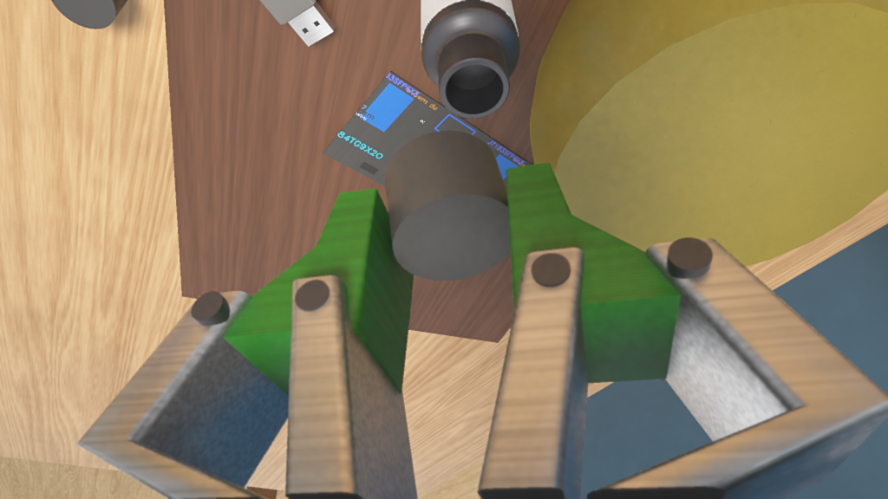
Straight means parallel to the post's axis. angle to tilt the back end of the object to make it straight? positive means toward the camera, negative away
-2°
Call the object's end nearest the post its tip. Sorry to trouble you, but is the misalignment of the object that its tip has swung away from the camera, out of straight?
Yes
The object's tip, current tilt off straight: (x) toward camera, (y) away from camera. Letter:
y
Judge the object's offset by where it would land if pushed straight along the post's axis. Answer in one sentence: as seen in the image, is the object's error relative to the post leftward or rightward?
Its error is leftward.
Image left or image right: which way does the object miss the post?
Image left
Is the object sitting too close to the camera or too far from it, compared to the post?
Too close
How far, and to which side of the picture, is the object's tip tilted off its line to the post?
7° to the left
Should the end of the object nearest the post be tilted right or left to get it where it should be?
right
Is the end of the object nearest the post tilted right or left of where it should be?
left
